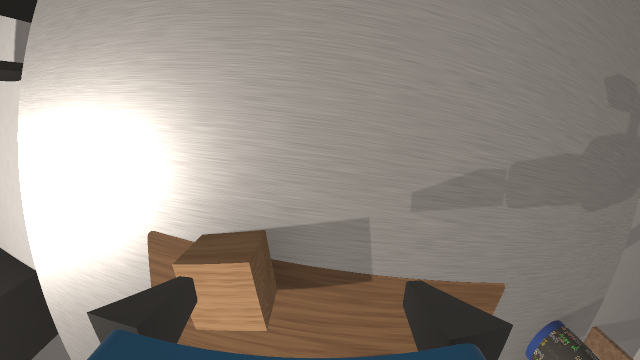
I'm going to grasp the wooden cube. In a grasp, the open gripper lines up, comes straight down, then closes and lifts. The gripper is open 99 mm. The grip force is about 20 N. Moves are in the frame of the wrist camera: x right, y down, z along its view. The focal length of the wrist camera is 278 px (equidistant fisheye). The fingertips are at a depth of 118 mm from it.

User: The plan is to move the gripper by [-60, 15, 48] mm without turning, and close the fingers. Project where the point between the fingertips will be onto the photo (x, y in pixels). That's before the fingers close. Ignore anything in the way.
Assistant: [213, 281]

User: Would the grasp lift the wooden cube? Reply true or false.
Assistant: true

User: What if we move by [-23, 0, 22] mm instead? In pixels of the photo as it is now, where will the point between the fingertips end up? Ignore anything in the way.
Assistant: [256, 278]

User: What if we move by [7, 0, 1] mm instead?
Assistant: [312, 295]

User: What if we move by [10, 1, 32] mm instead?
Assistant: [319, 276]

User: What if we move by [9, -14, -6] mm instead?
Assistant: [316, 272]

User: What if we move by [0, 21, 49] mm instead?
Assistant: [303, 295]

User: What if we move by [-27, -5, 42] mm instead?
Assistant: [258, 259]
